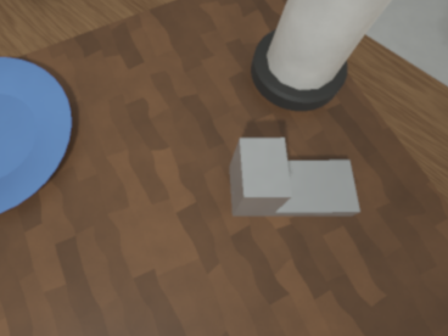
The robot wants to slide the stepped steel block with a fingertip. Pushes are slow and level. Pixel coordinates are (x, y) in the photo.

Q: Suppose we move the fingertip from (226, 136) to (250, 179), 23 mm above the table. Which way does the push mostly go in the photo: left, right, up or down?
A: down

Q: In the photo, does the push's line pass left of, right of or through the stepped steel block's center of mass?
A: Left of it

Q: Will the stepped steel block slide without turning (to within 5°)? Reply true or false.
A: false
